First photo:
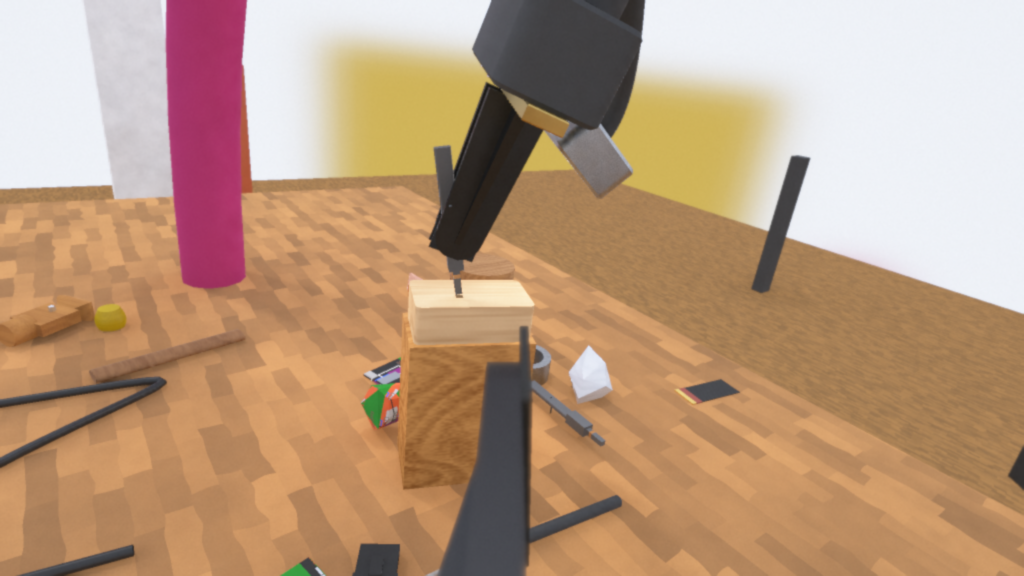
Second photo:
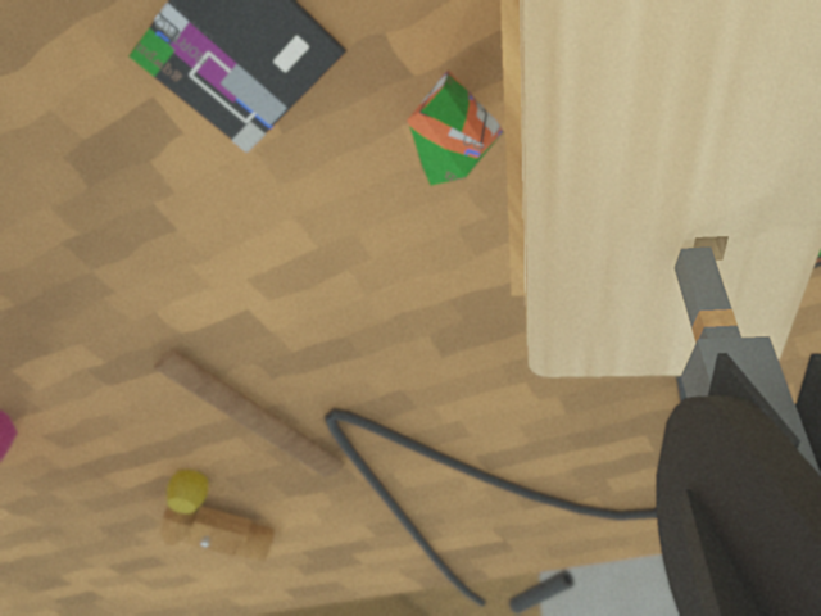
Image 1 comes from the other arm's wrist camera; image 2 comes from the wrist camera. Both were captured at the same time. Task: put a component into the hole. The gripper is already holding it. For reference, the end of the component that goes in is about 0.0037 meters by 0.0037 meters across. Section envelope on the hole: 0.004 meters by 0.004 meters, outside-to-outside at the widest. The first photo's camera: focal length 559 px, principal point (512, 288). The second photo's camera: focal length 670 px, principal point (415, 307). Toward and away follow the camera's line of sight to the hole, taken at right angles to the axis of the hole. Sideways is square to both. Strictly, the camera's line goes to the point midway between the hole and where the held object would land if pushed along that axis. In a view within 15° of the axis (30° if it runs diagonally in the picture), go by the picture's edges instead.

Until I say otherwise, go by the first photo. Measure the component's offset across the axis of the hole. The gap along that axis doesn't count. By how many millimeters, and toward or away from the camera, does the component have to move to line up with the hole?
2.2 mm toward the camera.
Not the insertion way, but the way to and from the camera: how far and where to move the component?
2.2 mm closer to the camera
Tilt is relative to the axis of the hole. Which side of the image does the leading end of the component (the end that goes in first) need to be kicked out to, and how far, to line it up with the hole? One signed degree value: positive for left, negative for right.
10°
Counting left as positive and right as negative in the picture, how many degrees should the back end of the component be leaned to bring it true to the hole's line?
-10°
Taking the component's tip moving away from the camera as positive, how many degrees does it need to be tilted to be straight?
-6°
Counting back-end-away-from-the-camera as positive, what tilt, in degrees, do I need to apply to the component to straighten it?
6 degrees
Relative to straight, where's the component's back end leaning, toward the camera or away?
It's leaning toward the camera.
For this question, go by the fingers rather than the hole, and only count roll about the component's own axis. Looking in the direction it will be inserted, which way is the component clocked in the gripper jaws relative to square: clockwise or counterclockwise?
Counterclockwise
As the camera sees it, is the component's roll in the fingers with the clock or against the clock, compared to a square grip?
against the clock
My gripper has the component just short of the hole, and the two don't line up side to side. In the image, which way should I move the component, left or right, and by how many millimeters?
Right, 0.6 mm
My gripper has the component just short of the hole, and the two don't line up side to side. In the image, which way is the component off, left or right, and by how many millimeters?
Left, 0.6 mm
